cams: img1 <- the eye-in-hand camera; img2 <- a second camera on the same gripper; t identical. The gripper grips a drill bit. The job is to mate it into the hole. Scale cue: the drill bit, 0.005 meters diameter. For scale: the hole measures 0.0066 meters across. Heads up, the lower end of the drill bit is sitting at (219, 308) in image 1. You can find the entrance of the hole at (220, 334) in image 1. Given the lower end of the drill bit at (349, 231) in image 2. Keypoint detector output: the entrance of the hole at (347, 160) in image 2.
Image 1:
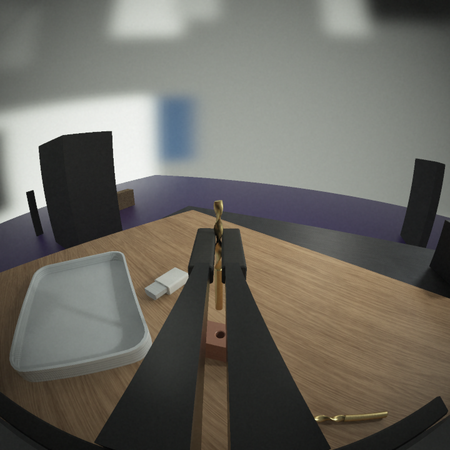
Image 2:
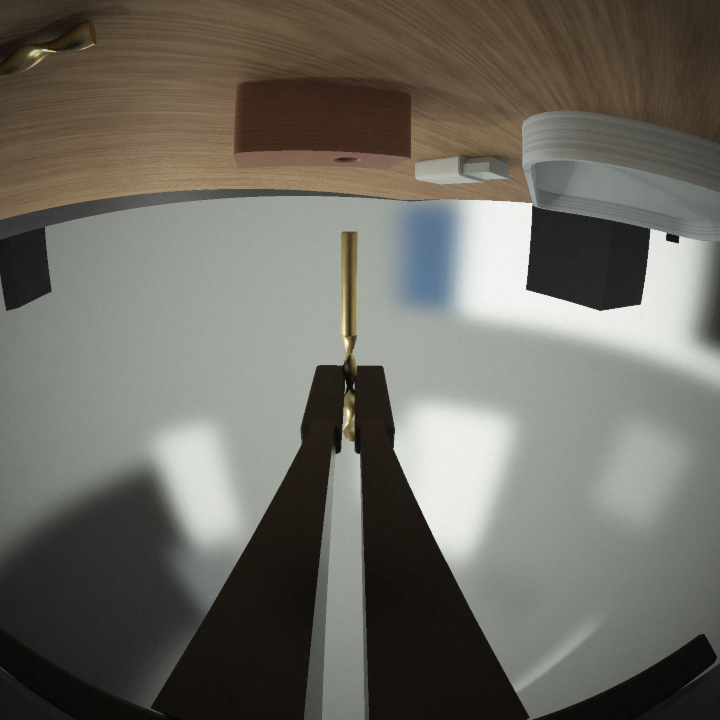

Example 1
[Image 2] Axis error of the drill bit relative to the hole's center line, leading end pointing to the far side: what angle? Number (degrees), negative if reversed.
0.0
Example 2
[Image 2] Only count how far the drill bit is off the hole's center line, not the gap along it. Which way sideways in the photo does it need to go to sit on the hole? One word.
left
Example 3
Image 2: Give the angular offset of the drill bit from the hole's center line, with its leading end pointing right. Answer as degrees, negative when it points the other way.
0.0
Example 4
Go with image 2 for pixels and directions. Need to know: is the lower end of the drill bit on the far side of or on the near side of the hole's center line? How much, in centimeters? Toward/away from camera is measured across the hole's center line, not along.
0.58 cm to the far side
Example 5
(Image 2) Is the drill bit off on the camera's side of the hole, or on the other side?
the other side
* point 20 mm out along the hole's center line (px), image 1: (219, 315)
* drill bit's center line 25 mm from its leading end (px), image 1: (218, 278)
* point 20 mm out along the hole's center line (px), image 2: (346, 228)
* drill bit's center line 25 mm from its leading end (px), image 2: (349, 311)
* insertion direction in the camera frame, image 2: [0.01, -0.93, -0.37]
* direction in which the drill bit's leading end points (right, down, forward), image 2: [0.01, -0.93, -0.37]
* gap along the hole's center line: 2.10 cm
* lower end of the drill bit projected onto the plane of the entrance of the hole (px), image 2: (349, 163)
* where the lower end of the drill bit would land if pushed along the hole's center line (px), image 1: (219, 328)
